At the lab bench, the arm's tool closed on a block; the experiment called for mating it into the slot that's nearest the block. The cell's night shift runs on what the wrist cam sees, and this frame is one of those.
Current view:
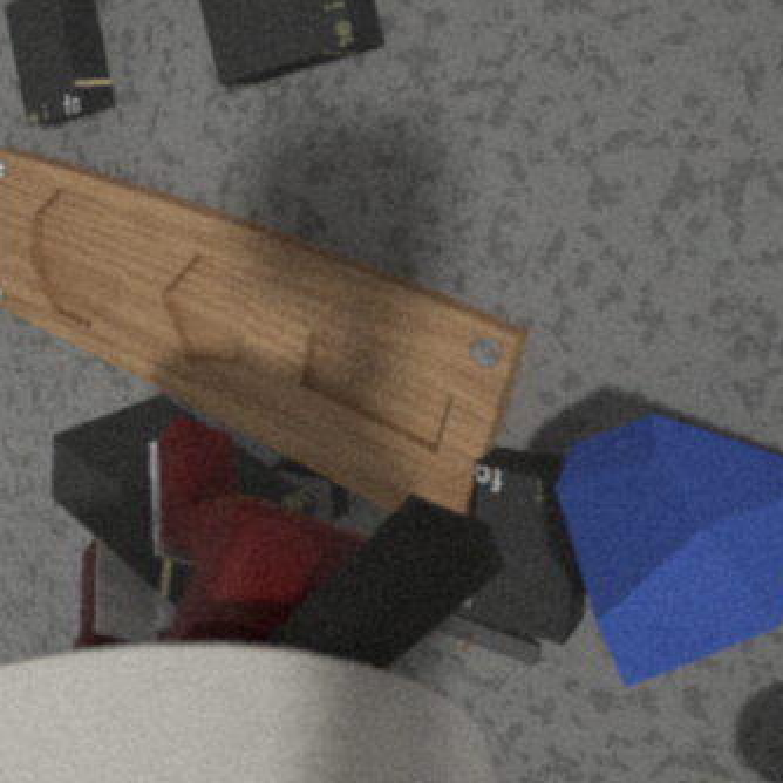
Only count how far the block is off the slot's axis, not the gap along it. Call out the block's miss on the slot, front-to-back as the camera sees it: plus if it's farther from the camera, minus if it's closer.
-10.1 mm
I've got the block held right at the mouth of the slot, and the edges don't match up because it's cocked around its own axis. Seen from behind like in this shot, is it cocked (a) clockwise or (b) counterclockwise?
a
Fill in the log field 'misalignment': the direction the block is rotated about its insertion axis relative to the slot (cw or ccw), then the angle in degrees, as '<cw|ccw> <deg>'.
cw 2
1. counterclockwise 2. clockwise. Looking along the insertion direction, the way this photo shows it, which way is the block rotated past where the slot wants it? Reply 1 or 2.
2
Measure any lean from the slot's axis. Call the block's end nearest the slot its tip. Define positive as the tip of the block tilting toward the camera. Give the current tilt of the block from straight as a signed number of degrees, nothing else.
6
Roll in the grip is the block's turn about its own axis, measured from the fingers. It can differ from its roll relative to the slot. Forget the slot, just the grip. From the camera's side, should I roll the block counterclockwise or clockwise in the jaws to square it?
clockwise
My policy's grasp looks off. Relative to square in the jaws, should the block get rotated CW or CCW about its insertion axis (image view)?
CW
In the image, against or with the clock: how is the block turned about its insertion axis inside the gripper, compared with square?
against the clock
